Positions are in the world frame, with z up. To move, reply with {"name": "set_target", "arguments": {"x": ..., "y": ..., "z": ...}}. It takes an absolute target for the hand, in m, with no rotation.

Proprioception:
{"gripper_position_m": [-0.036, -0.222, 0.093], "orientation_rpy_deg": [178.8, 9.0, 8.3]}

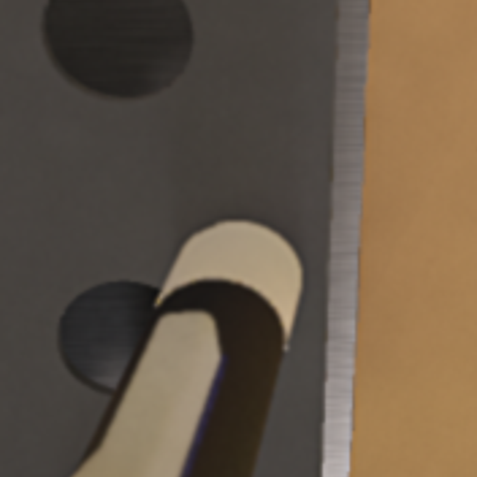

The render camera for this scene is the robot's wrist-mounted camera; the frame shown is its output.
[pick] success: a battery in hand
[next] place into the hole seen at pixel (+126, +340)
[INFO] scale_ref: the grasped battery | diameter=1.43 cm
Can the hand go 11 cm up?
{"name": "set_target", "arguments": {"x": -0.036, "y": -0.222, "z": 0.203}}
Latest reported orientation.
[178.8, 9.0, 8.3]
